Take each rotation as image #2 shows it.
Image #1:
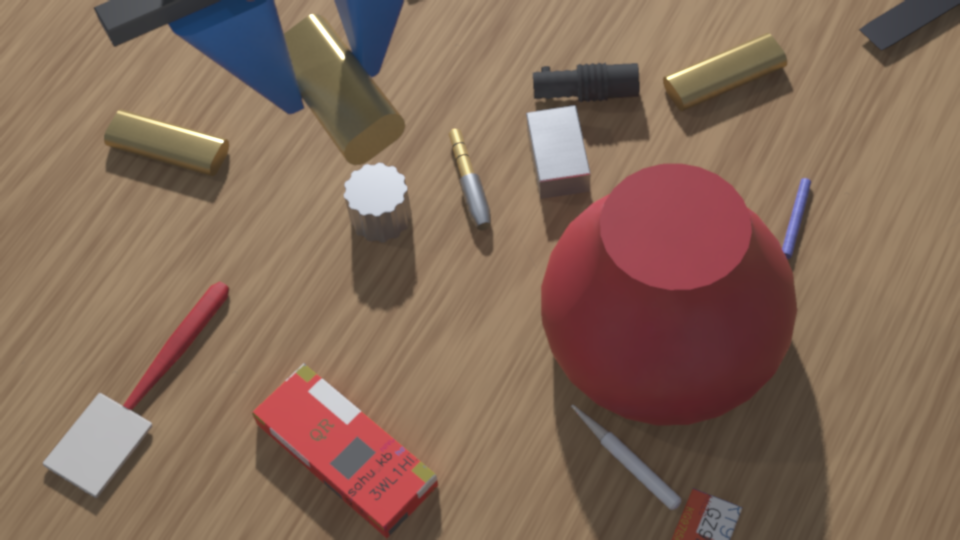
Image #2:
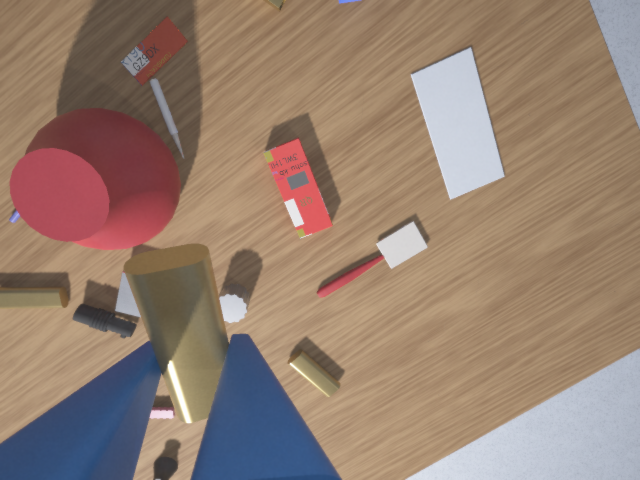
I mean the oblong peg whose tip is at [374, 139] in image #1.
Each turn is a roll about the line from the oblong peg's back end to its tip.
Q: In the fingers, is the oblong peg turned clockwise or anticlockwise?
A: anticlockwise

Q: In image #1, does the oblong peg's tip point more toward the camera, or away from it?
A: toward

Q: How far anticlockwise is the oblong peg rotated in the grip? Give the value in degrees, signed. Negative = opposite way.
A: 16
